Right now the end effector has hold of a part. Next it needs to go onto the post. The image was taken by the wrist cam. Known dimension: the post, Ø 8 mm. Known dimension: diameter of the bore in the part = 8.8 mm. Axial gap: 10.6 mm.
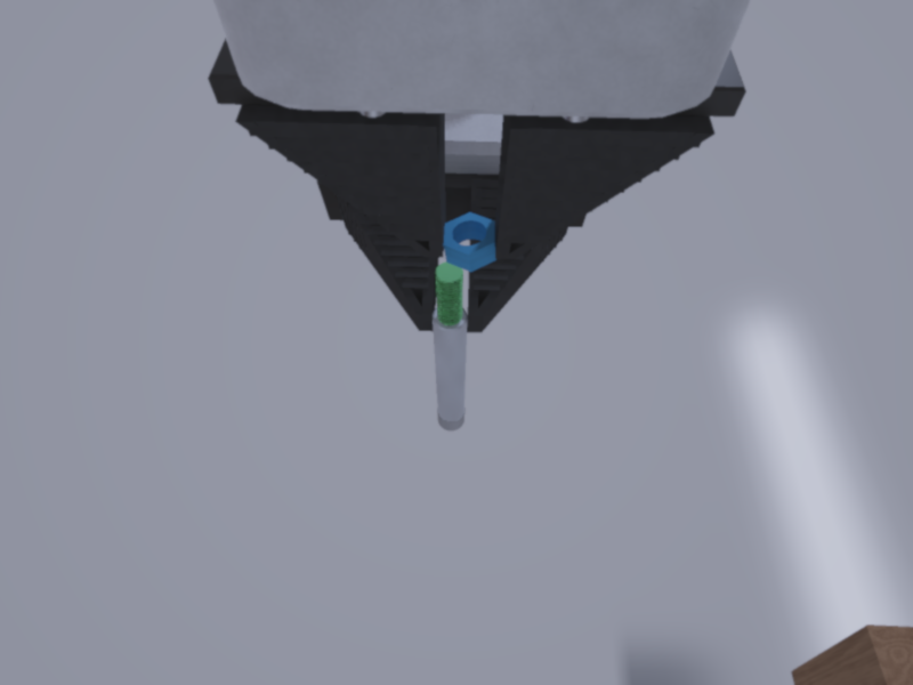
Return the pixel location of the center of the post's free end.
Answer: [449, 271]
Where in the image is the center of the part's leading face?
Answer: [471, 251]
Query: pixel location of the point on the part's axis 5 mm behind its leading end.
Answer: [469, 237]
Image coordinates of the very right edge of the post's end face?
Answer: [463, 271]
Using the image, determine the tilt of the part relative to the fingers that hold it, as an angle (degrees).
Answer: 7
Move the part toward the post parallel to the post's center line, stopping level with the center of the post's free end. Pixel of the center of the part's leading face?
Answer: [470, 276]
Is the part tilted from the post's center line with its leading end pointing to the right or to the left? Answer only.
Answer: right
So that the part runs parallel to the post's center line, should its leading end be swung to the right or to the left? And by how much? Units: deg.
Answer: 6° left
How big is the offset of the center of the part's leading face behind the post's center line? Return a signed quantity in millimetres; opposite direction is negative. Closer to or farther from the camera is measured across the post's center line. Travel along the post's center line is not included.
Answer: -2
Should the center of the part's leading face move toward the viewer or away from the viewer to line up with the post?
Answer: away
